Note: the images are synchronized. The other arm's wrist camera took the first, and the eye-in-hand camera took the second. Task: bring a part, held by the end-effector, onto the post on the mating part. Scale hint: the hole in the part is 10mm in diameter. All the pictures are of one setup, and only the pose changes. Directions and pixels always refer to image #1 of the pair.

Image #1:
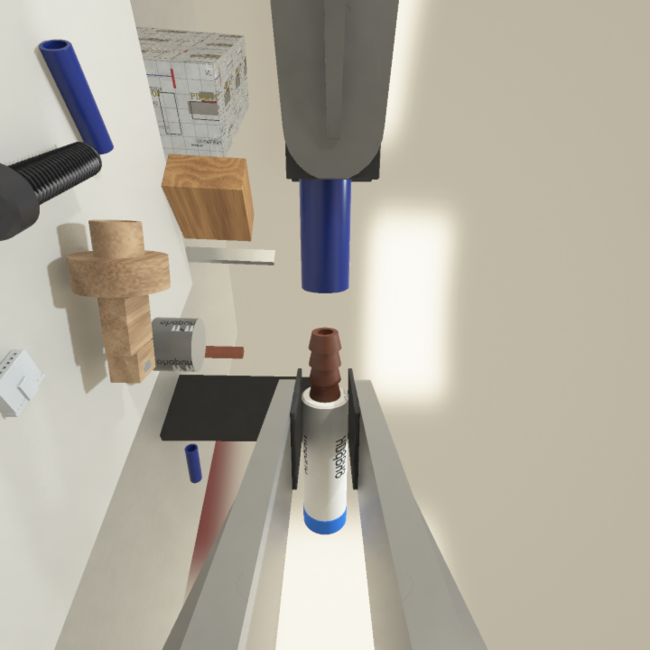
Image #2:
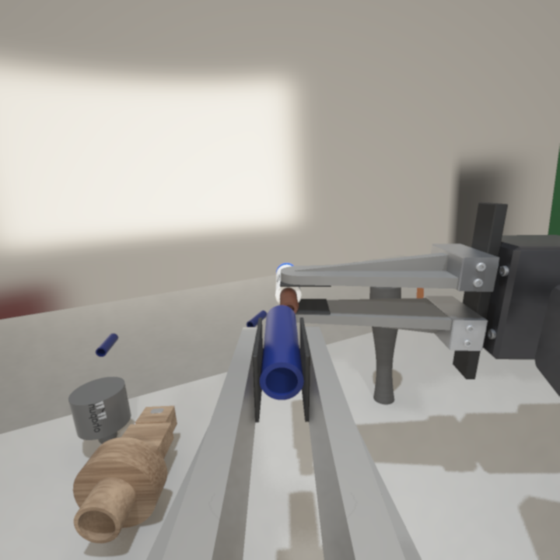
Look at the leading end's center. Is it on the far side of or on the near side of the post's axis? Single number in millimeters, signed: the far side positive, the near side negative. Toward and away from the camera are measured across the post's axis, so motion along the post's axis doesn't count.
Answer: 4.2
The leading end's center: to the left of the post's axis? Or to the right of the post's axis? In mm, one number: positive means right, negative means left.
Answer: 0.1
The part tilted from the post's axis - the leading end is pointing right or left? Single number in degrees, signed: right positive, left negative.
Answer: 0
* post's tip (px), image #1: (325, 331)

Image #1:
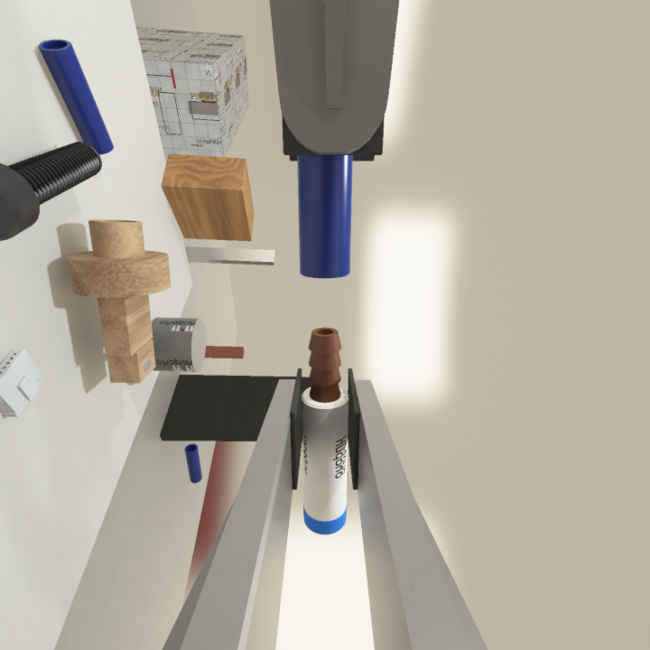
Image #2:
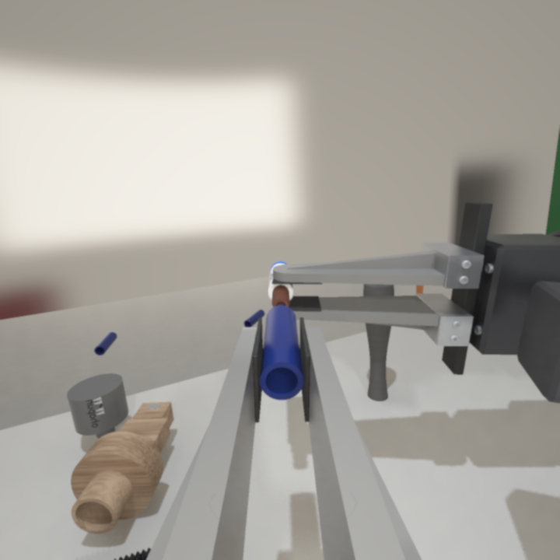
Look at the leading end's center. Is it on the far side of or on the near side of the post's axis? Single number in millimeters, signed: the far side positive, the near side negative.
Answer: 0.0
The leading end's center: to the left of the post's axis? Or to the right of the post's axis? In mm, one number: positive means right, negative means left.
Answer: 0.0
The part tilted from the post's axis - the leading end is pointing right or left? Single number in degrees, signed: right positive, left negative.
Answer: 0
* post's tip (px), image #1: (325, 331)

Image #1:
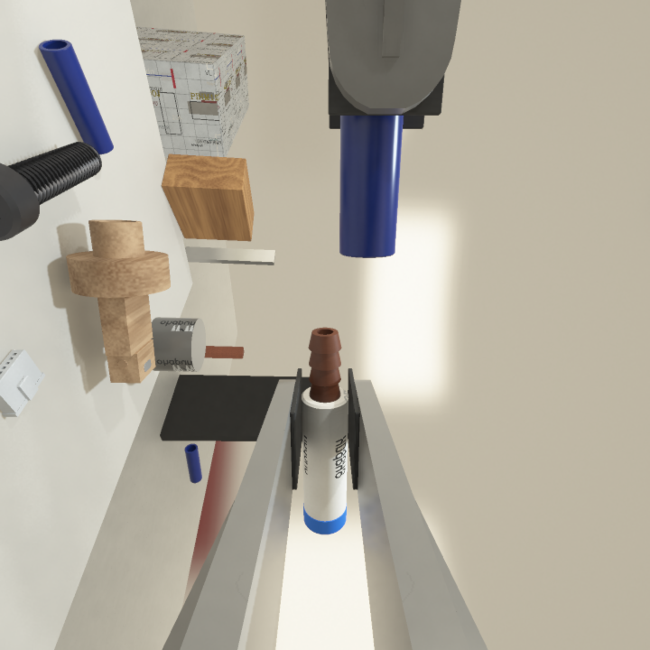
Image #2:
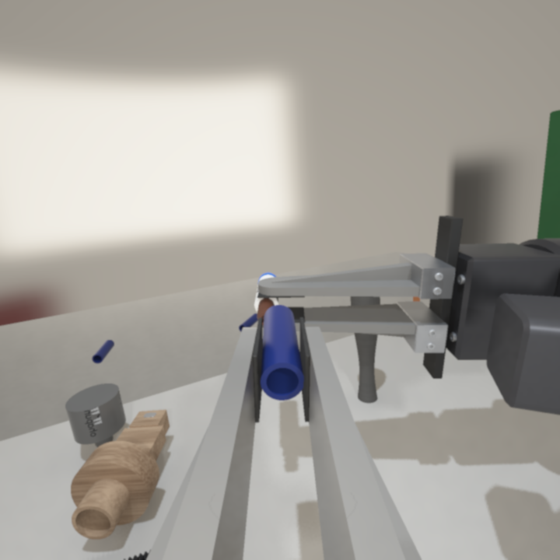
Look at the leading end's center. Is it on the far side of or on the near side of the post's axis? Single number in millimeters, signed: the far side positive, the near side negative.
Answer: -6.8
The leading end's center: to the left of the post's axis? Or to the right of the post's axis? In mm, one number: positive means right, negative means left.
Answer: 10.7
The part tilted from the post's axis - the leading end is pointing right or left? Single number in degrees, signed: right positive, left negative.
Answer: 0
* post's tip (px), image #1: (325, 331)

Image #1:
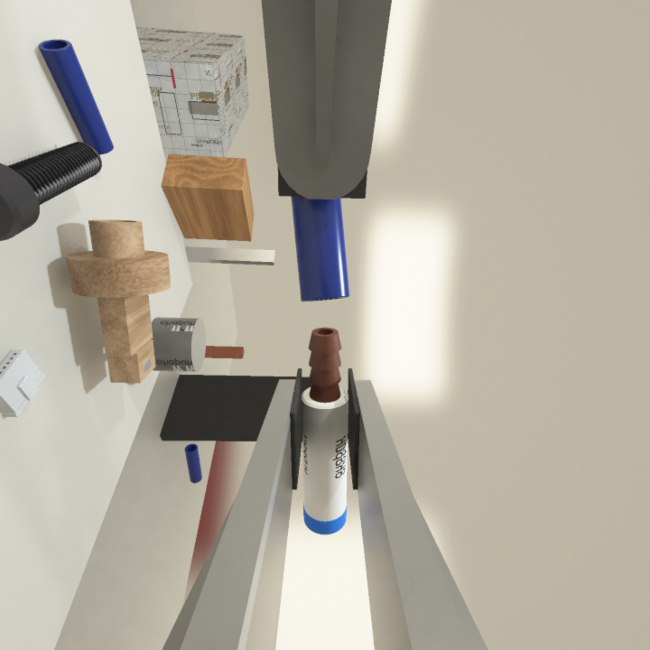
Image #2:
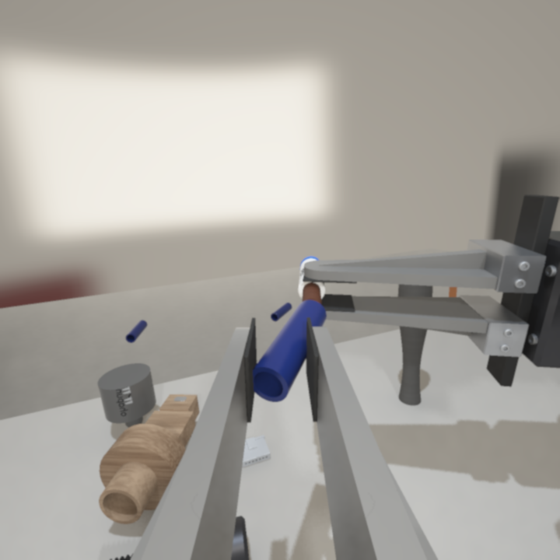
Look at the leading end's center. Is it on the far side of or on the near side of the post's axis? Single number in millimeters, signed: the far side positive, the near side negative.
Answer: 0.1
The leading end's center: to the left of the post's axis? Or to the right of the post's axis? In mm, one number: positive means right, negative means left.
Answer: 0.1
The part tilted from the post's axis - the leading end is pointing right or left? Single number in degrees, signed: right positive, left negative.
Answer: 5
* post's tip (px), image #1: (325, 331)

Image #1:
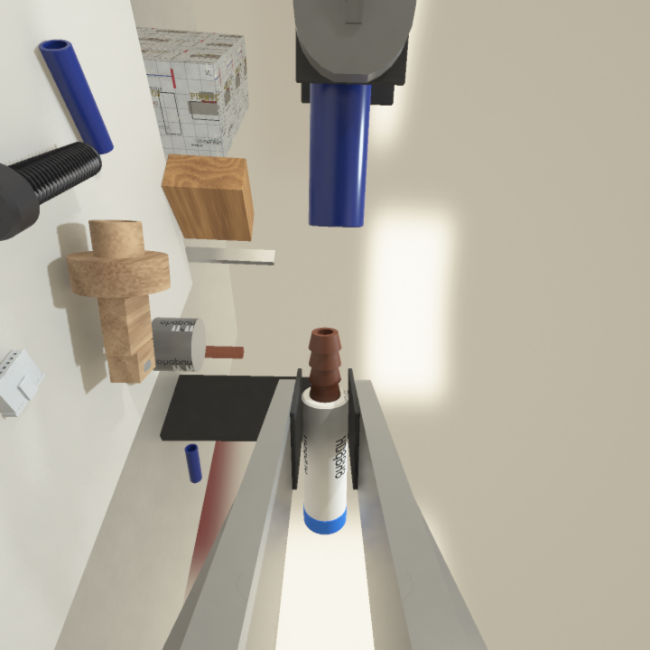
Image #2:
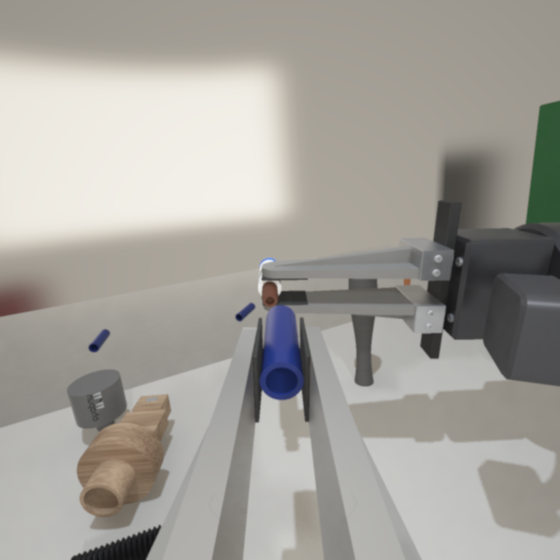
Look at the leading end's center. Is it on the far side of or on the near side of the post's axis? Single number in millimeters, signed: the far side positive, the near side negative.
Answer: -4.8
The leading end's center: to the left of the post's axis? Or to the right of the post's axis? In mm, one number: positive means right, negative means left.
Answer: 2.8
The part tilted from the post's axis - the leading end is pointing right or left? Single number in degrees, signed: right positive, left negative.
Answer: -2
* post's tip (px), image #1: (325, 331)

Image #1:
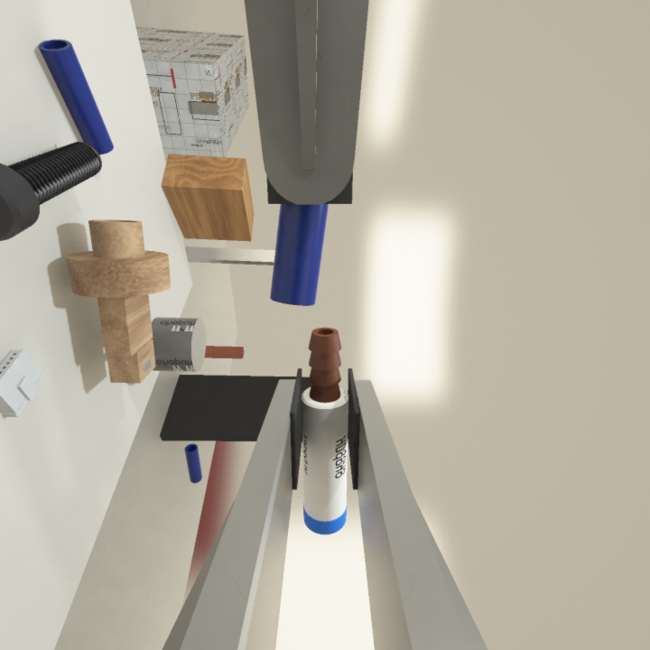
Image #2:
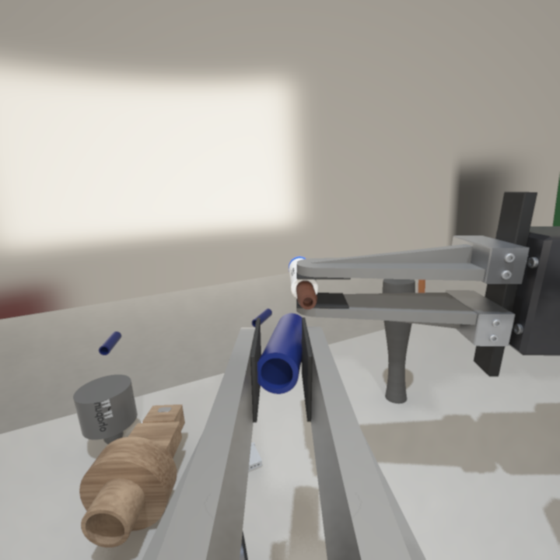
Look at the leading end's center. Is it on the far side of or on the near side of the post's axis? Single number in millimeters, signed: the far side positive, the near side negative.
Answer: 8.2
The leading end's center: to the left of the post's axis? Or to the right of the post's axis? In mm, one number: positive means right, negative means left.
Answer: -9.3
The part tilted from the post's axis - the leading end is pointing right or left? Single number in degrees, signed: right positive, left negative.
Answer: -8
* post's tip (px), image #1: (325, 331)
